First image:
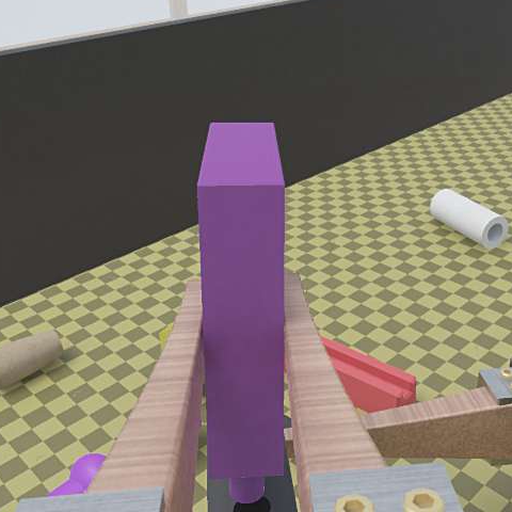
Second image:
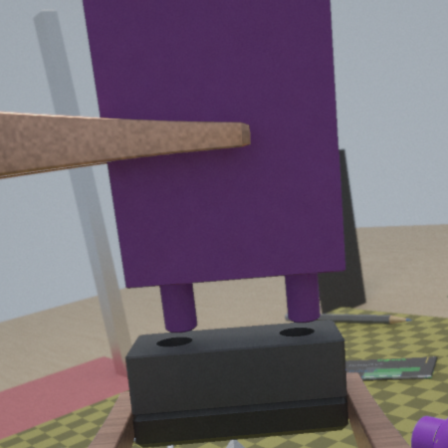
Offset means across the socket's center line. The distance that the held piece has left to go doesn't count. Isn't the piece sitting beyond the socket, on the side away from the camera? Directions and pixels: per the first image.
Yes
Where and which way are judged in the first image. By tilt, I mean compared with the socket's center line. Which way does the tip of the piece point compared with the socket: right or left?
Left
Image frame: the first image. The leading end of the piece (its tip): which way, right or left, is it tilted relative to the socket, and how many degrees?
Left, 4°
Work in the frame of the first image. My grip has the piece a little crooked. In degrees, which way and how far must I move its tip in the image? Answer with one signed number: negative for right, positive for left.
-4°
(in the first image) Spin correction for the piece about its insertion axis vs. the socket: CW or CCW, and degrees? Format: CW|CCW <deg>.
CCW 3
